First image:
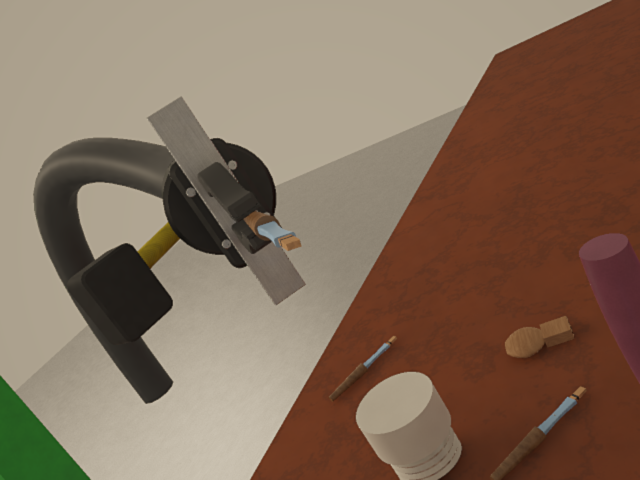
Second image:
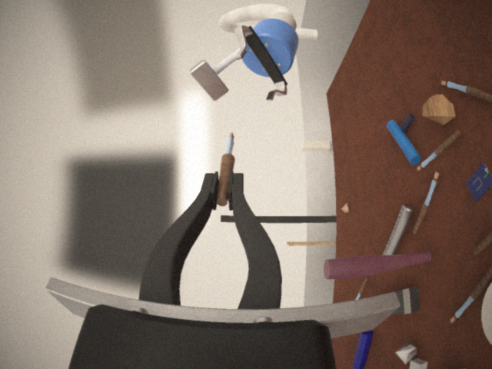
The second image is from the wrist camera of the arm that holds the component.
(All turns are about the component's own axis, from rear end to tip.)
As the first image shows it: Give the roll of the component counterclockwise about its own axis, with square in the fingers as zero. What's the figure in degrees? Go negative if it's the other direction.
-16
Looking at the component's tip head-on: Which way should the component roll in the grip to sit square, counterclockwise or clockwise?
counterclockwise
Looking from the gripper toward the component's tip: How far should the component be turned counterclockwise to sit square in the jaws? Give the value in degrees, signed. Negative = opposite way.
-16
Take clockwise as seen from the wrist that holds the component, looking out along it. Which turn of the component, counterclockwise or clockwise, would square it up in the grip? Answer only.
clockwise
